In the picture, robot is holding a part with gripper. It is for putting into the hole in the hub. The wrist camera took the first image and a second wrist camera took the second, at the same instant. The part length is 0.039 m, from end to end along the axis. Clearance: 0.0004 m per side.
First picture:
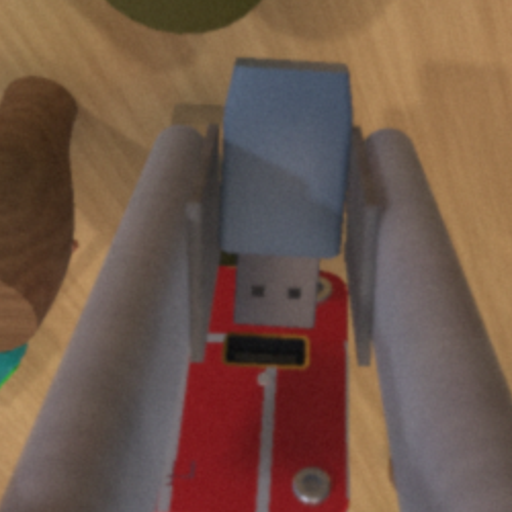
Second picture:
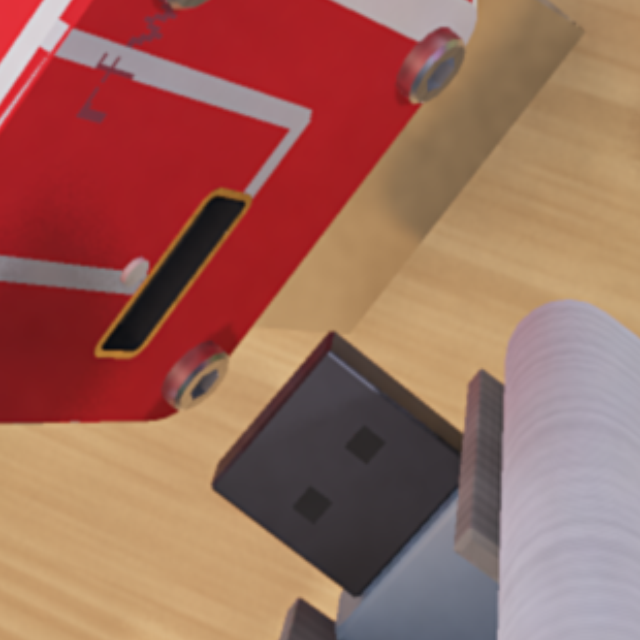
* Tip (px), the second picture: (270, 407)
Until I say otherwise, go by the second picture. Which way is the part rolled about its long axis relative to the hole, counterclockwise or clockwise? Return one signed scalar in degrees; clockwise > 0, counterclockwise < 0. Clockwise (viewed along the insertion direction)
-2
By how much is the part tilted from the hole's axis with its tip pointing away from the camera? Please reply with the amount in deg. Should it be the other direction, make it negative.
-26
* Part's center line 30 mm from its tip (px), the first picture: (287, 127)
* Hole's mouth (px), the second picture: (173, 275)
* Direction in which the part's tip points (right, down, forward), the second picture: [-0.77, -0.60, -0.24]
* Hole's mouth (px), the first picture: (265, 350)
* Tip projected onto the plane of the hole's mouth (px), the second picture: (144, 289)
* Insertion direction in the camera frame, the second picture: [-0.71, -0.67, 0.21]
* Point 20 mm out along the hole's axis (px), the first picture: (265, 271)
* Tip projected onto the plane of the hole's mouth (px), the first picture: (273, 363)
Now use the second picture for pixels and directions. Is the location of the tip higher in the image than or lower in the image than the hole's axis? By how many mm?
Lower, 2 mm
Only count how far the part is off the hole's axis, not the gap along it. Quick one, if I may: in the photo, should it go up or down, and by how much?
Up, 2 mm
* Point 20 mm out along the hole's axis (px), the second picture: (390, 479)
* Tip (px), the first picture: (273, 319)
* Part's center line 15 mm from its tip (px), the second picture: (452, 549)
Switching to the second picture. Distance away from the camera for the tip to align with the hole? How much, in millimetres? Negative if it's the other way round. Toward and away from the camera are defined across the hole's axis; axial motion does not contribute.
2
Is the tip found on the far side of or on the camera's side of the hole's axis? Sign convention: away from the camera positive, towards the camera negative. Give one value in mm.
-2
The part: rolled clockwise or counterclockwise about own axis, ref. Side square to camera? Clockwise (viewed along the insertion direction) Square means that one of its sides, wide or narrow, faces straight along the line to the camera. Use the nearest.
Counterclockwise
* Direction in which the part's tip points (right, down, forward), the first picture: [-0.06, 0.95, 0.32]
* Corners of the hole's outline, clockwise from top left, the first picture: (227, 334), (306, 338), (305, 366), (224, 362)
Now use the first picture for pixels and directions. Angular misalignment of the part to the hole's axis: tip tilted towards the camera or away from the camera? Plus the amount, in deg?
Towards, 26 deg
